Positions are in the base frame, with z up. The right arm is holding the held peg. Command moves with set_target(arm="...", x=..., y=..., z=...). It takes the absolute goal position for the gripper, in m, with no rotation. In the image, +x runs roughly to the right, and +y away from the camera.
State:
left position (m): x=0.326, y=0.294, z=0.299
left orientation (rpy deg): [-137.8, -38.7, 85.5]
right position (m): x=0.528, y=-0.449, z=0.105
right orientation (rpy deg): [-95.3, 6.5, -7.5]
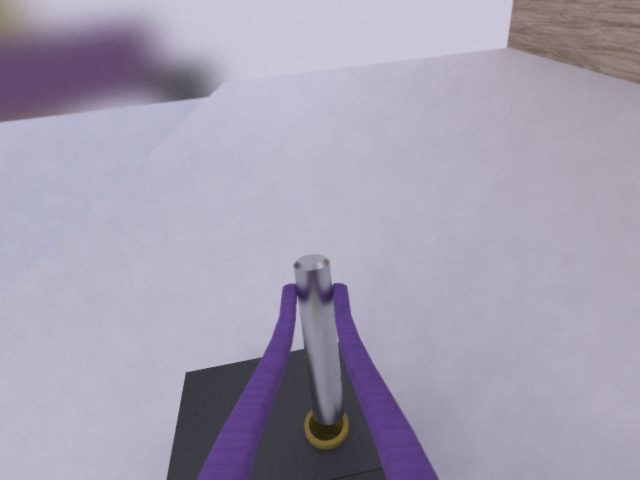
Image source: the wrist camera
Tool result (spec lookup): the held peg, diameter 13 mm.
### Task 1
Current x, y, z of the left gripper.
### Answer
x=0.326, y=0.294, z=0.299
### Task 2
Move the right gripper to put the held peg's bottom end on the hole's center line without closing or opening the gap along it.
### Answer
set_target(arm="right", x=0.526, y=-0.451, z=0.105)
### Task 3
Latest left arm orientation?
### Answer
[-137.8, -38.7, 85.5]
